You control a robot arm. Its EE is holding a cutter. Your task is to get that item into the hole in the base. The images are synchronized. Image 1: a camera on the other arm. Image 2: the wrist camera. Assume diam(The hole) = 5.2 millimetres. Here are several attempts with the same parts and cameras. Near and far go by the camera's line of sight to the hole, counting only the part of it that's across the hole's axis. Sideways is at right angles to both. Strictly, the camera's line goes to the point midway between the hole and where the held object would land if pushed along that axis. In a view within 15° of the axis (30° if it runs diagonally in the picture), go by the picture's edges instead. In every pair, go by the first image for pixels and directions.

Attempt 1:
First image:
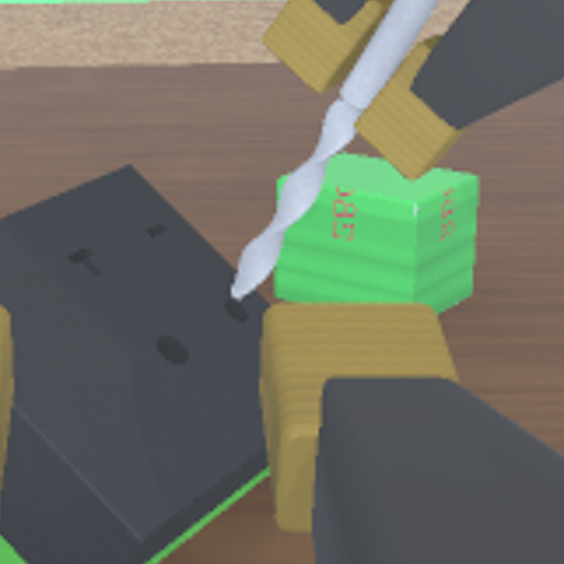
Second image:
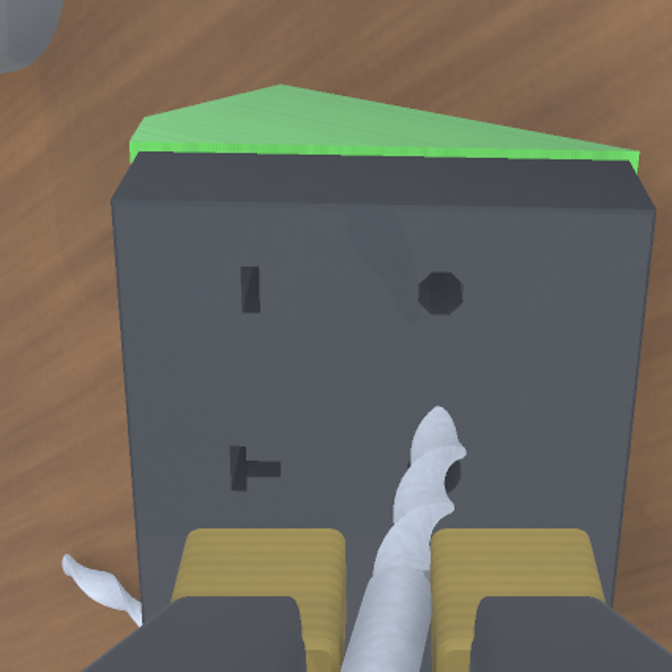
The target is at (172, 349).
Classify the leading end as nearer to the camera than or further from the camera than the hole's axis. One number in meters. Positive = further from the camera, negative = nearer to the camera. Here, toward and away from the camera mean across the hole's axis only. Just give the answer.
0.0081
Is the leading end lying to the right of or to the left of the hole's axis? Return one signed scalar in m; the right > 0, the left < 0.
0.0020
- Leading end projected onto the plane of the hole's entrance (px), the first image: (205, 332)
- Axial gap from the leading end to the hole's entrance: 0.0089 m

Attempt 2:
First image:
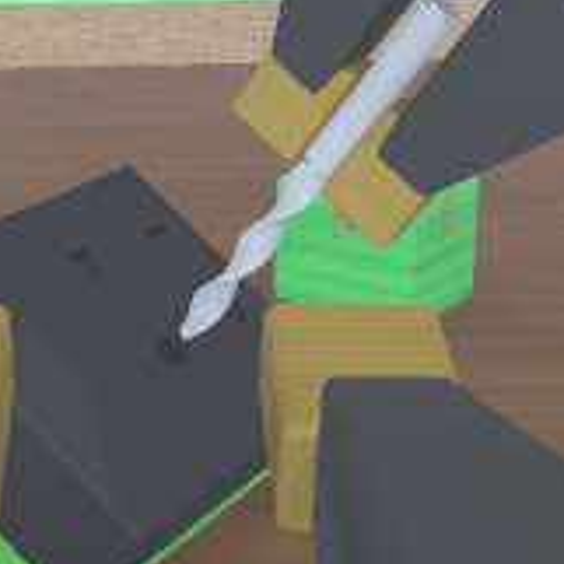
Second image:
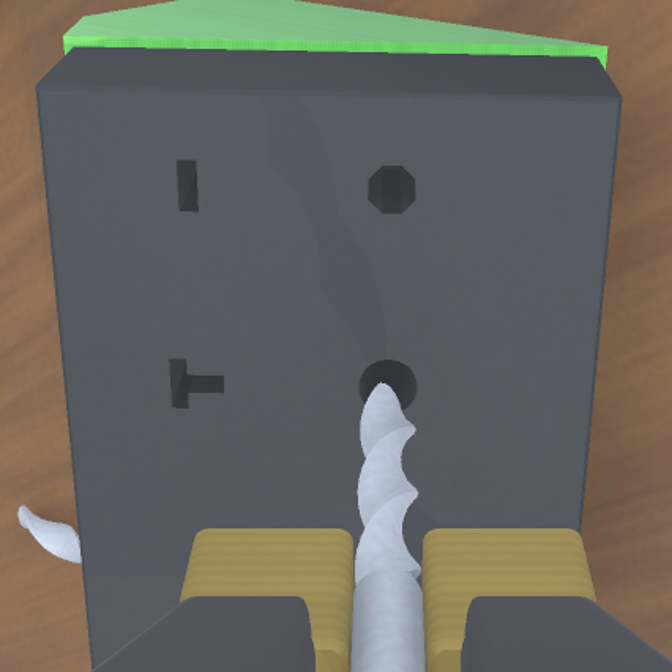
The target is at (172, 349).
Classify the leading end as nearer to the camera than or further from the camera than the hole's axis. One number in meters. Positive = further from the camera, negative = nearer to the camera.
0.0000
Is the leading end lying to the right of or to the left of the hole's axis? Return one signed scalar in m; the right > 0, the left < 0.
0.0000
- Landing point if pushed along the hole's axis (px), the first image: (172, 349)
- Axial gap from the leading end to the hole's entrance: 0.0043 m
